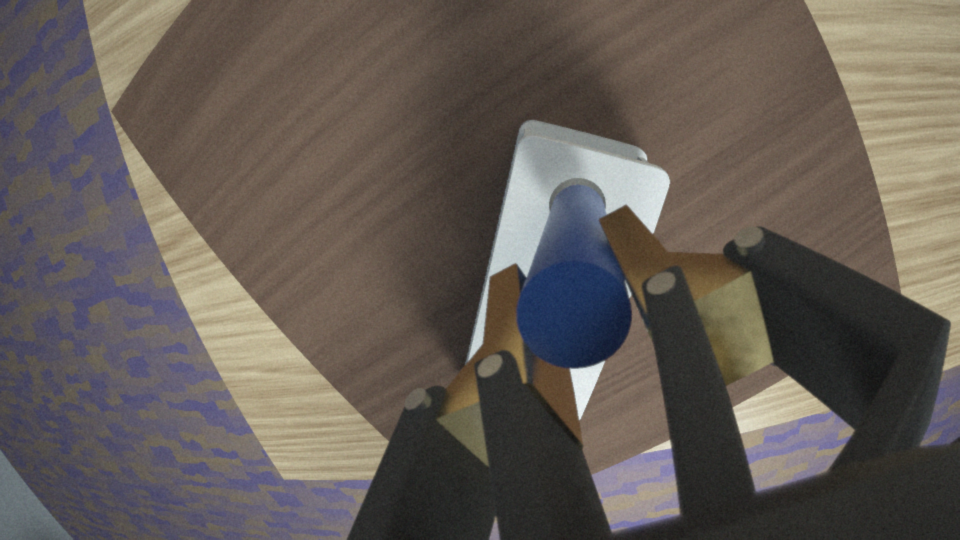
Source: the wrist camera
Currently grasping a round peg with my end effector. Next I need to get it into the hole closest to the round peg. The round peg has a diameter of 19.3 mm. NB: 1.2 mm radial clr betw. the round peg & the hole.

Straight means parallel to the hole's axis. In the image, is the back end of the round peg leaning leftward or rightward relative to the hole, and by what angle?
Leftward, 3°

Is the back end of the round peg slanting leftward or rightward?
It slants leftward.

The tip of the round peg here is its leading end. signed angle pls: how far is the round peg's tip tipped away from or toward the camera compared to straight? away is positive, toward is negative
+9°

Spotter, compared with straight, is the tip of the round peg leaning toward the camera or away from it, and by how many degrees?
Away from the camera, 9°

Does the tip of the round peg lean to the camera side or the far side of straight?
It leans to the far side, by 9°.
